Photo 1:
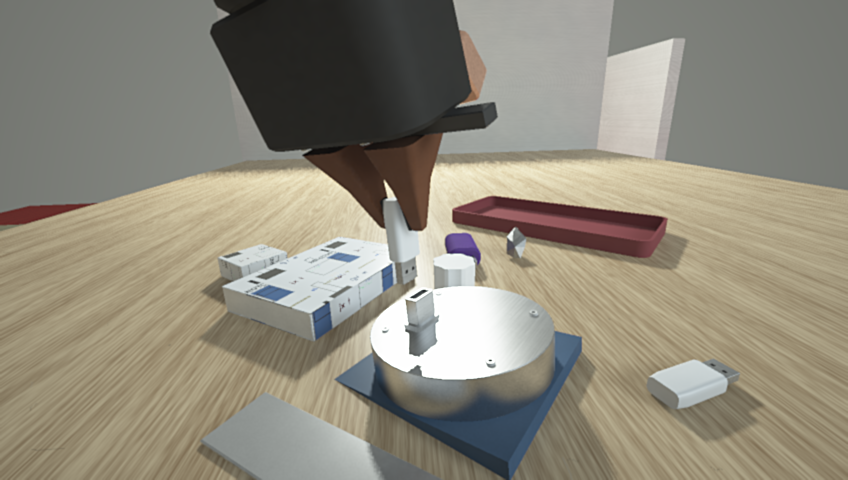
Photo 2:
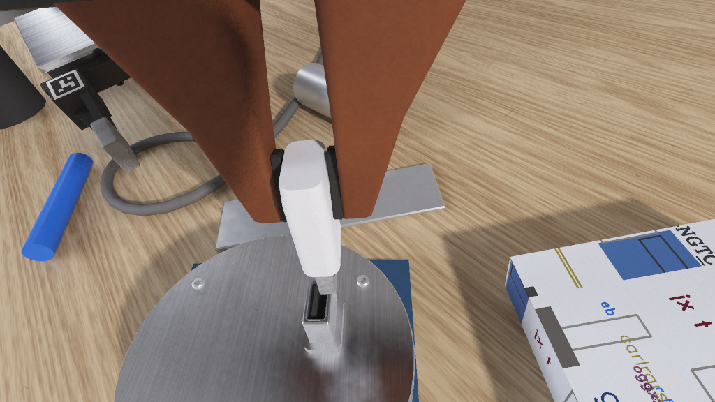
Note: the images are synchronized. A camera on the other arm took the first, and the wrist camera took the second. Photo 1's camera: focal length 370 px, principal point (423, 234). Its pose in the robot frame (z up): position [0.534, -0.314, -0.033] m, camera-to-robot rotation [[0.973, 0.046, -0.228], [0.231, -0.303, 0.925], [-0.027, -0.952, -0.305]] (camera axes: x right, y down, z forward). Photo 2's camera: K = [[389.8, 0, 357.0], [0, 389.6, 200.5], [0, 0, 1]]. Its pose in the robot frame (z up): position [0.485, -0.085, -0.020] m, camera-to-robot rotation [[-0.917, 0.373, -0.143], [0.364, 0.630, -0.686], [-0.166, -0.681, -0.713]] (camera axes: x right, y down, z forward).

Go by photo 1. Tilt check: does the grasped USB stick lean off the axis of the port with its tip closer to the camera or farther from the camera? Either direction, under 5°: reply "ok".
ok
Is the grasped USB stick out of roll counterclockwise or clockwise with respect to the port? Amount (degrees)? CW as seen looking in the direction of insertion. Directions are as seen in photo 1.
counterclockwise, 2°
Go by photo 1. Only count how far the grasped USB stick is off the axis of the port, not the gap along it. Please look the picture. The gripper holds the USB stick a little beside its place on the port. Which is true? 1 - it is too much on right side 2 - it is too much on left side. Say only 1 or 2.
2
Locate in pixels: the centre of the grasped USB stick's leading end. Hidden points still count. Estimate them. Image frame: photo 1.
(407, 280)
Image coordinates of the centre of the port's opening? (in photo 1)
(419, 294)
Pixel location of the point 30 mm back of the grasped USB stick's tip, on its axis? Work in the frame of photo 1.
(401, 222)
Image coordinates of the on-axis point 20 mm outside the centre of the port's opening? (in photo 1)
(415, 256)
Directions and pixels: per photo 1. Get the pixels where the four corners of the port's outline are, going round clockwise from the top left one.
(407, 298), (422, 288), (430, 290), (415, 299)
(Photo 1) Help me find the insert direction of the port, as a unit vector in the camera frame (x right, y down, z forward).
[0.10, 0.96, 0.25]
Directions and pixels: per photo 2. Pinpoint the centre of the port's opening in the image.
(317, 299)
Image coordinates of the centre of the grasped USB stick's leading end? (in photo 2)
(329, 275)
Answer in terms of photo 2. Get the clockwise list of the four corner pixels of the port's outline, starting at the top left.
(311, 280), (328, 280), (324, 319), (306, 319)
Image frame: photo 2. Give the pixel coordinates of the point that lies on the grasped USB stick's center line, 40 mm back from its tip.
(304, 170)
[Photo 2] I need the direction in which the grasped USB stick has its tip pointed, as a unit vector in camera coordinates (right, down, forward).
[0.08, 0.68, 0.73]
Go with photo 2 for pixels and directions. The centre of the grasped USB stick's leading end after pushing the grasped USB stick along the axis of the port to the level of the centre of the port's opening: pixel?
(332, 290)
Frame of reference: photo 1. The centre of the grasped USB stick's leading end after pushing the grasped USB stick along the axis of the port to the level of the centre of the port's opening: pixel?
(409, 294)
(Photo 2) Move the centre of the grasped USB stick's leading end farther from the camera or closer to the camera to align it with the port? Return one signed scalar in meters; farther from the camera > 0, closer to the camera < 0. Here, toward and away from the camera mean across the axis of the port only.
-0.0014
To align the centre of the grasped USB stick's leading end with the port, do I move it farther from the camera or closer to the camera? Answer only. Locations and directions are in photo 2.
closer
